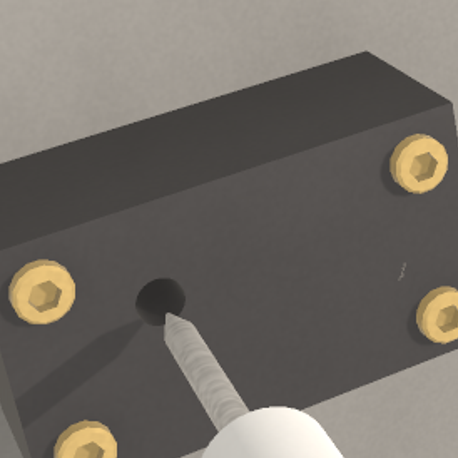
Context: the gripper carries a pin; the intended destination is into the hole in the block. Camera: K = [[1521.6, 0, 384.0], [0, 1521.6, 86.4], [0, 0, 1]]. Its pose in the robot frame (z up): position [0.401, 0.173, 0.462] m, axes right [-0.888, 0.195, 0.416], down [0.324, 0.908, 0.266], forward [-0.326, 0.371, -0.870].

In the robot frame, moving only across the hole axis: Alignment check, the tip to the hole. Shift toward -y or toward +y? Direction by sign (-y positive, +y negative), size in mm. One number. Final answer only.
0

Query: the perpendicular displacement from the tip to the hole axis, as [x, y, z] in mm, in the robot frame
[0.0, -0.5, 0.0]

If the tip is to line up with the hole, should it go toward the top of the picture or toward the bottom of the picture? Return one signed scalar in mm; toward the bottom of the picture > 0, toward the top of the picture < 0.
0

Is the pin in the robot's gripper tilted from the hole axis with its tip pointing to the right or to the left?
Right

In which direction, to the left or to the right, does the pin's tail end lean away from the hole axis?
Left

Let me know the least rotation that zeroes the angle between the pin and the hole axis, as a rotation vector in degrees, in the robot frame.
[0, -2, 0]

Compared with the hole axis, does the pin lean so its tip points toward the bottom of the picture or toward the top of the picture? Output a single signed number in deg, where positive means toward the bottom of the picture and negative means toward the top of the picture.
-1

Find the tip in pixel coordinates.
[167, 314]

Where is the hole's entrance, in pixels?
[160, 302]

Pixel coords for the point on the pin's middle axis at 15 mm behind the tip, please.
[208, 379]

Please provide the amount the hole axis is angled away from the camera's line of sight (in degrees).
29

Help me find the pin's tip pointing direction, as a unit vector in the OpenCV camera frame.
[-0.38, -0.29, 0.88]

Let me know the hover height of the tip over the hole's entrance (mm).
2

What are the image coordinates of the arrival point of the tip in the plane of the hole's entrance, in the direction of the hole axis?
[161, 306]
